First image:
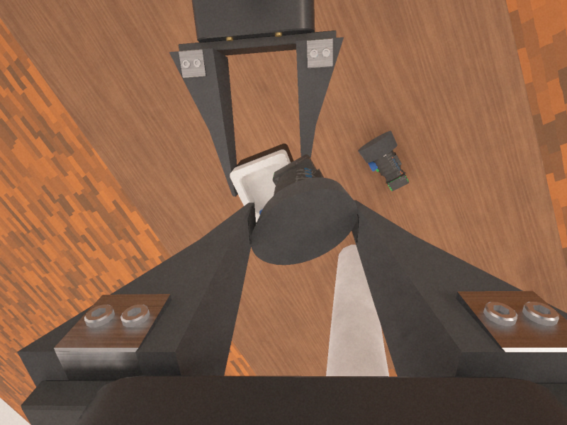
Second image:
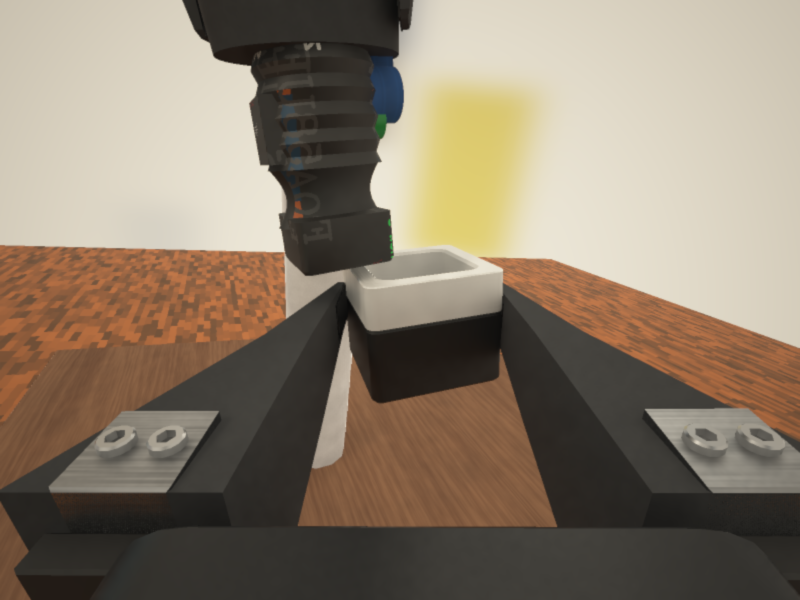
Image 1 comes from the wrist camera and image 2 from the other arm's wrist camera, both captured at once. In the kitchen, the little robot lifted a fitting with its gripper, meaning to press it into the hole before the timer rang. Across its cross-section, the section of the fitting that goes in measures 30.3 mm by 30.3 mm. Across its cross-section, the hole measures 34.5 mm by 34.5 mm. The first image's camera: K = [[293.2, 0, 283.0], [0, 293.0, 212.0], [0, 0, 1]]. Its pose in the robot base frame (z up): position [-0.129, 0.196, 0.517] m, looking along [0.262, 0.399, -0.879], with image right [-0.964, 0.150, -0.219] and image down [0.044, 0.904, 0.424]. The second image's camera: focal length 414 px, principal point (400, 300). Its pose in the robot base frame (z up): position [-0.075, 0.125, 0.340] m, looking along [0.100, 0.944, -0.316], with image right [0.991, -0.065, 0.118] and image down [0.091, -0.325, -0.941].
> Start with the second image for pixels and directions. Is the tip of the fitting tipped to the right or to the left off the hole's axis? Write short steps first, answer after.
Tip at (338, 259)
50 mm back along its center line: (317, 97)
If it were straight, that would be at (322, 97)
The difference has a component of 4.7 px to the left
At about 3.35 px/mm, that's 4.7 / 3.35 = 1.4 mm
Its tail end leans asin(1.4 / 50) = 2° that way, so its tip points to the right
Answer: right

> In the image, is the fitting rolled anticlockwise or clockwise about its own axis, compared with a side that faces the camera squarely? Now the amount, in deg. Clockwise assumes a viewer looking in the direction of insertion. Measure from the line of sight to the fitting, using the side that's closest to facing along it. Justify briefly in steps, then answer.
Across its tip, its midline runs from (296, 267) to (376, 252)
Square to the camera, that would run from (295, 264) to (379, 254)
So it's rolled about 16° anticlockwise
Answer: anticlockwise, 16 degrees

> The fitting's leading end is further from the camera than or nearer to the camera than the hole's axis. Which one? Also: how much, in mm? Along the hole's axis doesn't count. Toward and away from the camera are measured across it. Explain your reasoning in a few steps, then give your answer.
The second image: tip at (338, 259), hole at (415, 262)
The first image: tip at (299, 179), hole at (267, 190)
Let g be the gap along the axis, d the offset away from the second image's camera, and s the offset to the right in the second image
s ≈ -27.0 mm
In the second image it looks 2.0 mm out along the axis: 0.97 g + 0.24 d + 0.02 s = 2.0
In the first image it looks -15.5 mm out along the axis: 0.36 g + 0.83 d + 0.42 s = -15.5
Solving: g = 4.3 mm, d = -6.9 mm
Answer: nearer, 6.9 mm

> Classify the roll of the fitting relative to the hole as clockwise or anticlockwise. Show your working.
Across its tip, its midline runs from (296, 267) to (376, 252)
Matched to the hole, that would run from (295, 265) to (378, 253)
So it's rolled about 9° anticlockwise
Answer: anticlockwise

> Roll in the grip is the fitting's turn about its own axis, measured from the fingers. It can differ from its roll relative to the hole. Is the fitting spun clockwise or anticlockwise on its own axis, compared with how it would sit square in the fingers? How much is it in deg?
anticlockwise, 28 degrees

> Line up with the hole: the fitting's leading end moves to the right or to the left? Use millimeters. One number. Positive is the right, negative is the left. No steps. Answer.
+27.0
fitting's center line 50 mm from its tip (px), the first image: (301, 203)
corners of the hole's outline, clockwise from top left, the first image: (239, 178), (279, 163), (295, 202), (256, 215)
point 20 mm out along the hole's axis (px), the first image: (264, 199)
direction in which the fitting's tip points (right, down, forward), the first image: [0.03, -0.40, 0.92]
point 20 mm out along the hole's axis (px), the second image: (413, 206)
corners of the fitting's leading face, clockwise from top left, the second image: (287, 258), (362, 245), (393, 260), (306, 277)
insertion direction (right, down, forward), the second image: [0.05, 0.94, 0.33]
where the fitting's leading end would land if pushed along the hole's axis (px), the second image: (339, 271)
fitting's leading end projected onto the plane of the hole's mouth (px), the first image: (299, 177)

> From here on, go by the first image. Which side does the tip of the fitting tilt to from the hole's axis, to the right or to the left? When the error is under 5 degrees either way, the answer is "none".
none

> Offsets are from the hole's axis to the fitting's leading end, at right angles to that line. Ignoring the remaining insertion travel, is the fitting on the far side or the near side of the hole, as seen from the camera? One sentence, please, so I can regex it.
It is on the near side.

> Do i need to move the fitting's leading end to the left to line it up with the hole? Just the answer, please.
yes

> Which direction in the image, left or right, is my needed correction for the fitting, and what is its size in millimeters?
Left, 23.4 mm

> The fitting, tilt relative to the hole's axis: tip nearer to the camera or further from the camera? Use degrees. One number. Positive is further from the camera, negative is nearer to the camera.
+1

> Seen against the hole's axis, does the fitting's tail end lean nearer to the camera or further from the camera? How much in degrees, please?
nearer, 1 degree
